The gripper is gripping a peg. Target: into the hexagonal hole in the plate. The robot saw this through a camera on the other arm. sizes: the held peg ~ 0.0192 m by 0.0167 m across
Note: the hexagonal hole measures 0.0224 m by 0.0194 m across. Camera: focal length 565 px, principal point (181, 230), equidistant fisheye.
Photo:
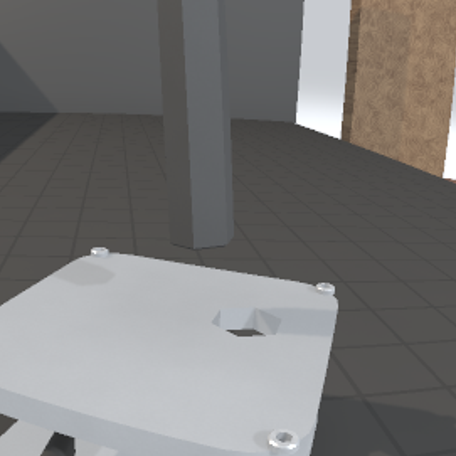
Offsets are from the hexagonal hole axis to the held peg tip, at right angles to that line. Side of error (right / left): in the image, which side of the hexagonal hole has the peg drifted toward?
Left
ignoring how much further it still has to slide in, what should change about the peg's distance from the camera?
make it closer
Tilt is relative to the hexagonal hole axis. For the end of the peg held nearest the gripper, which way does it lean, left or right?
left
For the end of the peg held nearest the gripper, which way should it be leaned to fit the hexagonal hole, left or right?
right
